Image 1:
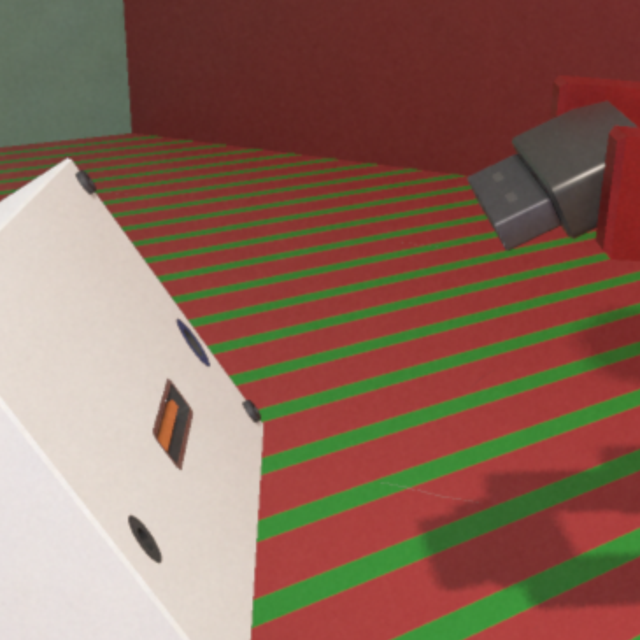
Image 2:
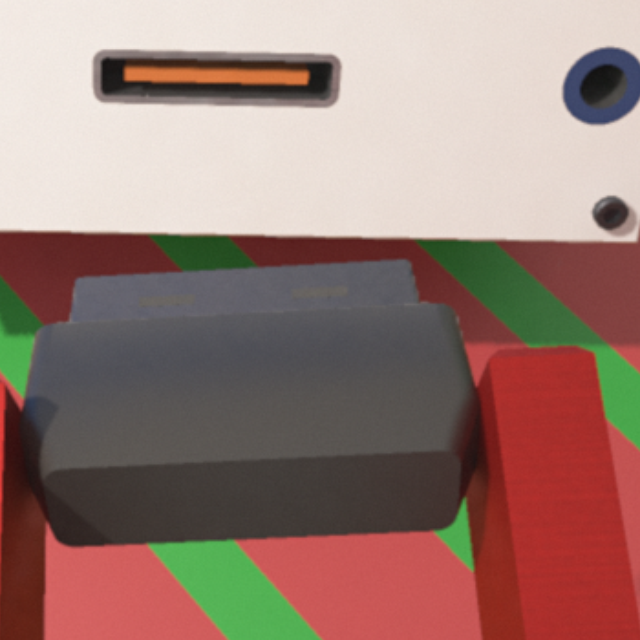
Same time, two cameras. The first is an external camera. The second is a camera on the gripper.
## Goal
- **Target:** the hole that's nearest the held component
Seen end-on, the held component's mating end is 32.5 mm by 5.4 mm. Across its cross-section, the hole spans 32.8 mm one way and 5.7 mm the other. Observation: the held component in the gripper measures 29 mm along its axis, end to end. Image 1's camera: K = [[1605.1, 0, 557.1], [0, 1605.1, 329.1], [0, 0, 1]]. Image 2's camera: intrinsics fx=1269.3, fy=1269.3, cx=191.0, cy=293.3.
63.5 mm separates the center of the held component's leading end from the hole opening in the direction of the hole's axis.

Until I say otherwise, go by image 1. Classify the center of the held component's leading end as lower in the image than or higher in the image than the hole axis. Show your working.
Leading end at (485, 212), hole at (173, 421)
Gap along the axis ≈ 63.5 mm
Pushed straight in, it lands at (171, 416)
Its miss has a component of 6.0 px toward the top of the picture
Scale that way ≈ 5.92 px/mm
Offset = 6.0 / 5.92 = 1.0 mm
Answer: Higher
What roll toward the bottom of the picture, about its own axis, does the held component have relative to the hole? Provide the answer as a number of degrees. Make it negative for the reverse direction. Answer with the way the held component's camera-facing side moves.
5
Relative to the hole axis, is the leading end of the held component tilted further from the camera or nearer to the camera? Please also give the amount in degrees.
Nearer, 1 deg
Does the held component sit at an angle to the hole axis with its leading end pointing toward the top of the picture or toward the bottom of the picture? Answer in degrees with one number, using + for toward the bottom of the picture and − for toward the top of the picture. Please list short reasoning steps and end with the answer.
Leading end at (485, 212)
20 mm back along its center line: (591, 162)
If it were straight, that would be at (584, 149)
The difference has a component of 14.8 px toward the bottom of the picture
At about 5.9 px/mm, that's 14.8 / 5.9 = 2.5 mm
Its tail end leans asin(2.5 / 20) = 7° that way, so its leading end points toward the top of the picture
Answer: -7
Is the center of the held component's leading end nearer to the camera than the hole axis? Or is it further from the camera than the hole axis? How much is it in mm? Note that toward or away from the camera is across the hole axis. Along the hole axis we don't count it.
Further, 1.1 mm
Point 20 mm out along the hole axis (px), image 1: (273, 357)
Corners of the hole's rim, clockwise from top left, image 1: (170, 382), (189, 408), (177, 465), (155, 437)
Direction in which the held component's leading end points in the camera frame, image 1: [-0.90, 0.44, -0.03]
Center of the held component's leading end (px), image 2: (242, 289)
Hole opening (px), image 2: (216, 78)
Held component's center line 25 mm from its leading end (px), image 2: (250, 469)
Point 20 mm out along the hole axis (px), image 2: (219, 131)
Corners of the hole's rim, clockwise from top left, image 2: (100, 56), (333, 61), (330, 100), (101, 95)
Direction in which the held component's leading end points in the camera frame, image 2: [0.01, -0.59, 0.81]
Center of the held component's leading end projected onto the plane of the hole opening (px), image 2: (225, 73)
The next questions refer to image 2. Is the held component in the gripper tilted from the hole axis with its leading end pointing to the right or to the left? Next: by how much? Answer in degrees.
Right, 1 deg
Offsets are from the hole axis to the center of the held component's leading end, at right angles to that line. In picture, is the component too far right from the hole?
Yes
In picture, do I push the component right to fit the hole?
No
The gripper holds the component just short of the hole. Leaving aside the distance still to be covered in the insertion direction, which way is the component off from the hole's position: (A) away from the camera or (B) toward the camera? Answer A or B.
B
